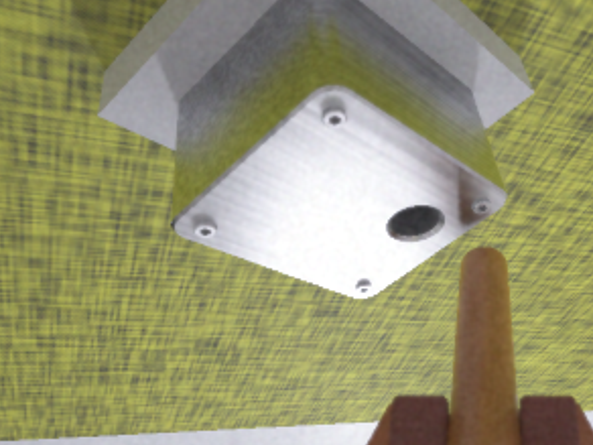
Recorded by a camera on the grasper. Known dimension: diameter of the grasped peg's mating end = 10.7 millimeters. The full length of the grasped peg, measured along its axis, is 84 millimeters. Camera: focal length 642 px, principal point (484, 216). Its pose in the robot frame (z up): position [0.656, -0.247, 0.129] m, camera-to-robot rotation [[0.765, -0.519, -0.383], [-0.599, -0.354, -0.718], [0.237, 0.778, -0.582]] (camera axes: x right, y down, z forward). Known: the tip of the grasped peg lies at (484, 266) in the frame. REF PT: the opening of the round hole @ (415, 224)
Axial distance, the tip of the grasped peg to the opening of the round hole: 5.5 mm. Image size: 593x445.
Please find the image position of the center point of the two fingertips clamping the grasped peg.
(484, 414)

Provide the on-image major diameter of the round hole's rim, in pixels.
51

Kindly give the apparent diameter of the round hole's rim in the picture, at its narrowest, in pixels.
30

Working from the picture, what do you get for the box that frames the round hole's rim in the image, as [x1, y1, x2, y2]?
[390, 208, 440, 239]

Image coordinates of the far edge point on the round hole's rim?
(420, 238)

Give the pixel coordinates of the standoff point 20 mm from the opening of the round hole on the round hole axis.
(433, 305)

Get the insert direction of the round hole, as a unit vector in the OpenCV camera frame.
[-0.24, -0.78, 0.58]

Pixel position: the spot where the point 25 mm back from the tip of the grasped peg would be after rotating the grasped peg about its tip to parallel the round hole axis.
(513, 366)

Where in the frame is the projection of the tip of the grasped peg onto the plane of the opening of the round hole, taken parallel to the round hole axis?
(478, 246)

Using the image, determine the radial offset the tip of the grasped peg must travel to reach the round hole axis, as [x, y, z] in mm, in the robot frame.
[-2.6, 18.8, 0.0]

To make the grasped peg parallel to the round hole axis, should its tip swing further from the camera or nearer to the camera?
Nearer

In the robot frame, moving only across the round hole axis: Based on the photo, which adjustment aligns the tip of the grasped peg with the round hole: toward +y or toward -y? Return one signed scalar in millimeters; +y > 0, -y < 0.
19

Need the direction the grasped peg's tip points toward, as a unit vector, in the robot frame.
[-0.15, -0.53, -0.84]

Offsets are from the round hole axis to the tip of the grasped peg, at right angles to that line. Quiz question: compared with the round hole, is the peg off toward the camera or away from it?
Away from it

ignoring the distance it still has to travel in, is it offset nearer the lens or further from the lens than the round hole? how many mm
further from the lens, 14 mm

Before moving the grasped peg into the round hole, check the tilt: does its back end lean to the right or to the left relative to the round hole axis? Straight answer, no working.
Left

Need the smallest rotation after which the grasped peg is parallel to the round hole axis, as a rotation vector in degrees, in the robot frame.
[32, -9, 0]
